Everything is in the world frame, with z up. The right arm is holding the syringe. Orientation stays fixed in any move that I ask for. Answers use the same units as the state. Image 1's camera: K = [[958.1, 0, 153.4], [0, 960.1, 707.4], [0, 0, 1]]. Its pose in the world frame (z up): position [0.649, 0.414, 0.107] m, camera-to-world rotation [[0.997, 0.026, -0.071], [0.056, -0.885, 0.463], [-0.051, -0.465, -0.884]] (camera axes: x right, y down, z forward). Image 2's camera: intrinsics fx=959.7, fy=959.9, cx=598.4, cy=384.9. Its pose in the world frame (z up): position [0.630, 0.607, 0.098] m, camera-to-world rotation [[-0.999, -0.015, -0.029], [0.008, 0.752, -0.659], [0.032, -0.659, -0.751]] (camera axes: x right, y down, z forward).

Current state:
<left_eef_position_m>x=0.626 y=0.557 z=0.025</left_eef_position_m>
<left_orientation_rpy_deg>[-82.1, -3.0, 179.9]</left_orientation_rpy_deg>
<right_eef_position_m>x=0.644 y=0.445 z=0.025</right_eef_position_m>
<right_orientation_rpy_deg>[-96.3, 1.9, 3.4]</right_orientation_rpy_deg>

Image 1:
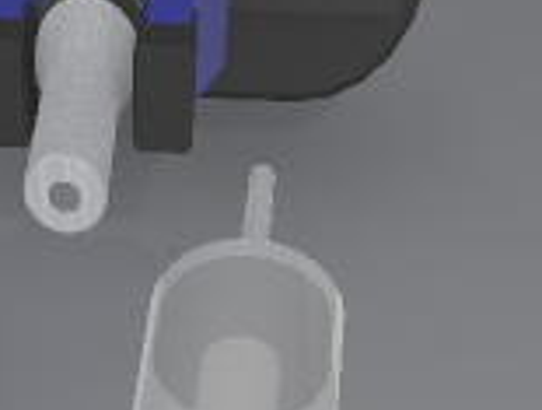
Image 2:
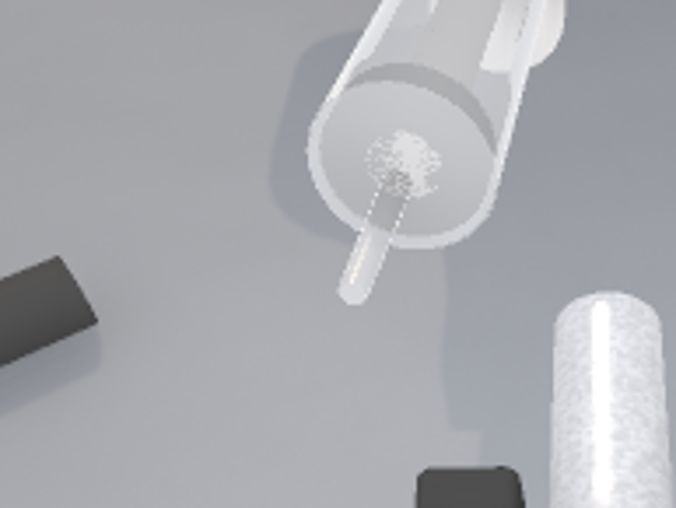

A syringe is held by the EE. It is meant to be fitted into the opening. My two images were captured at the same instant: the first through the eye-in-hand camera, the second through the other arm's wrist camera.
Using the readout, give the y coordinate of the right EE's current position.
0.445 m
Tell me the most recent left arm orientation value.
[-82.1, -3.0, 179.9]
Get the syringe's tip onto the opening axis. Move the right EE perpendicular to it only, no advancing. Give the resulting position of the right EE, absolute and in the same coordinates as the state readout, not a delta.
x=0.617 y=0.445 z=0.022
